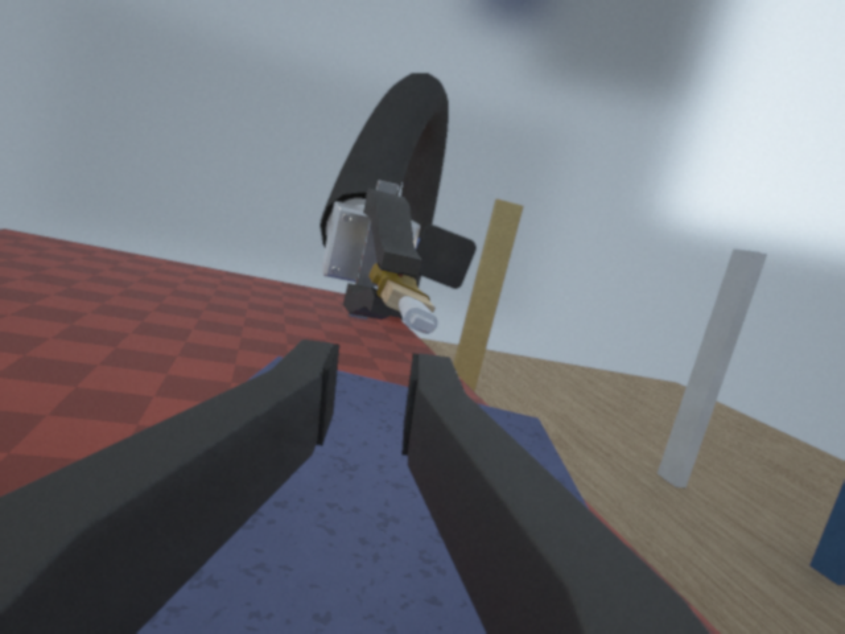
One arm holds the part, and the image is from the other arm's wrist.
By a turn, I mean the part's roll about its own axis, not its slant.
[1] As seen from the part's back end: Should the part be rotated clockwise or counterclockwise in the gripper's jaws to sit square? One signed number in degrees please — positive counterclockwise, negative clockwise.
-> -12
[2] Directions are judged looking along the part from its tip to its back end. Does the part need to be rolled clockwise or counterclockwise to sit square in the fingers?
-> counterclockwise
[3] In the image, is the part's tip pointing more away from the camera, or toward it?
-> toward
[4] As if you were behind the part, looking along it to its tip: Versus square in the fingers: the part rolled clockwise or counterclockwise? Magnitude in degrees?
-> 12° counterclockwise
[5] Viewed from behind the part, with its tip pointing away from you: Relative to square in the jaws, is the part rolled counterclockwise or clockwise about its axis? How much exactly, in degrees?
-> 12° counterclockwise
